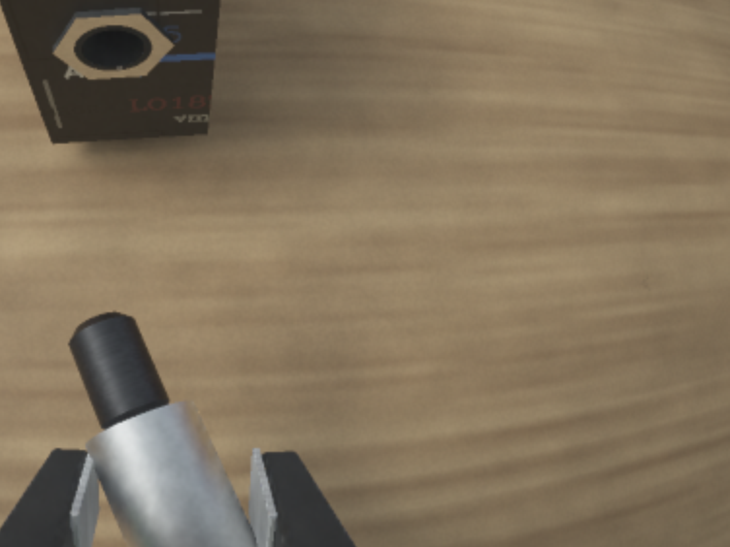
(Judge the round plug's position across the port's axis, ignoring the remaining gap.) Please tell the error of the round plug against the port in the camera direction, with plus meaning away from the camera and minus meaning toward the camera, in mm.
+1.1 mm
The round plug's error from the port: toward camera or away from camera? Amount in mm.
Away from camera, 1.1 mm.
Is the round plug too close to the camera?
No.
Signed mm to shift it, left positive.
-2.9 mm
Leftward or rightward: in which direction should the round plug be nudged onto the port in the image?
Rightward
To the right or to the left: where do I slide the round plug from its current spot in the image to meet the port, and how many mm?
To the right, 2.9 mm
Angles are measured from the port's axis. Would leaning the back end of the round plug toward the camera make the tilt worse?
Yes
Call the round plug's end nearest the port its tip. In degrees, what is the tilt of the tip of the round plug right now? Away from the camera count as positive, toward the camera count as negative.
+7.7°
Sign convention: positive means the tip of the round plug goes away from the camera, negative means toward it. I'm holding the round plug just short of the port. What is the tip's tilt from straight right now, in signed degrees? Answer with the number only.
7.7
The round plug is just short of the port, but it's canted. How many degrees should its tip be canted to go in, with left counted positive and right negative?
-19.0°
